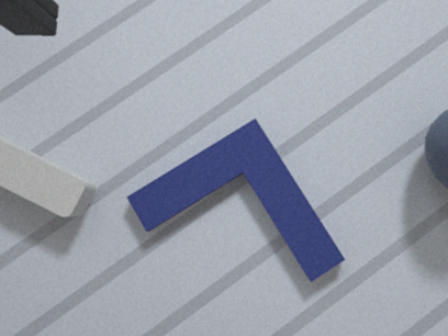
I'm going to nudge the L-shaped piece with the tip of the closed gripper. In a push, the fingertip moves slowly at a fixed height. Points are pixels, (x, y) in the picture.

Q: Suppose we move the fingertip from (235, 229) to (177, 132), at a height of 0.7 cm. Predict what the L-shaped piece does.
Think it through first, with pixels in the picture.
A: In the picture, it goes mostly up.
The center of mass is at (243, 192).
The push's line passes left of the center of mass.
Pushing up, left of the center of mass, turns it clockwise.
Answer: It slides, and turns clockwise by about 30° (seen from above).
